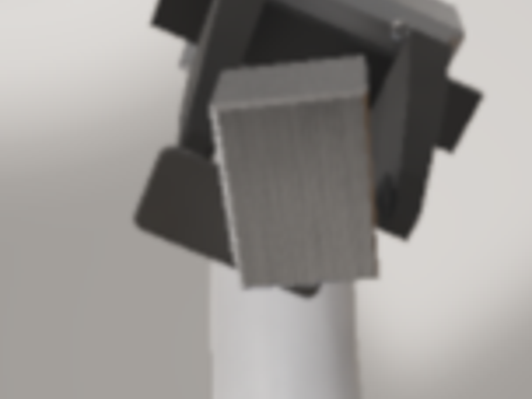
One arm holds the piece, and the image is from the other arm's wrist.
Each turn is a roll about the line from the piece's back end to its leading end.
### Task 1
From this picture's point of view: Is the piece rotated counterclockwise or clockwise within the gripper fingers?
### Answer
Counterclockwise
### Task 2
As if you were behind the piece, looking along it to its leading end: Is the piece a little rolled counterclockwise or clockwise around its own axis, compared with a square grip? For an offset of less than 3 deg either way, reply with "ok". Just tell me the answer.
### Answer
Clockwise
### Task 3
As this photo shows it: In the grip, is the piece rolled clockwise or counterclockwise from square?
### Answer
Counterclockwise
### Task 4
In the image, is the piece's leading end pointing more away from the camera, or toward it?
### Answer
Toward
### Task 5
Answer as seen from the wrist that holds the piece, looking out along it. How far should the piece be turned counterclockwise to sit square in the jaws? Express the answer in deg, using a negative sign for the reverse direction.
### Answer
29
